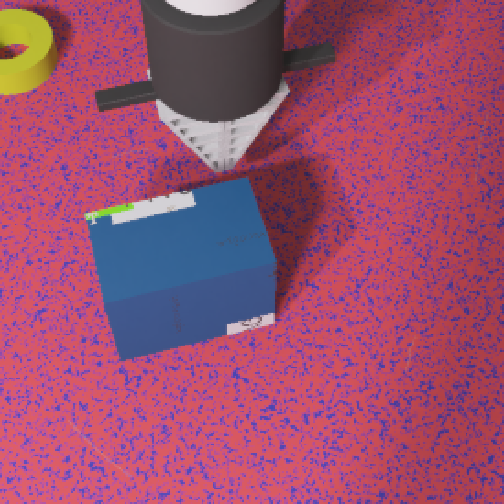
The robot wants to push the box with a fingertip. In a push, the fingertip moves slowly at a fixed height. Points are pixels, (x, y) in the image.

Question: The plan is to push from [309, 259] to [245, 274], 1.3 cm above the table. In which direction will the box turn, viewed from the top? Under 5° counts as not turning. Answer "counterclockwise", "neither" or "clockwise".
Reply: neither

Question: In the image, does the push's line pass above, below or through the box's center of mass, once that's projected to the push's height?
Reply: Through it

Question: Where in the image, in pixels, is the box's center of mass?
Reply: [183, 270]

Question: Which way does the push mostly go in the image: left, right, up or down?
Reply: left
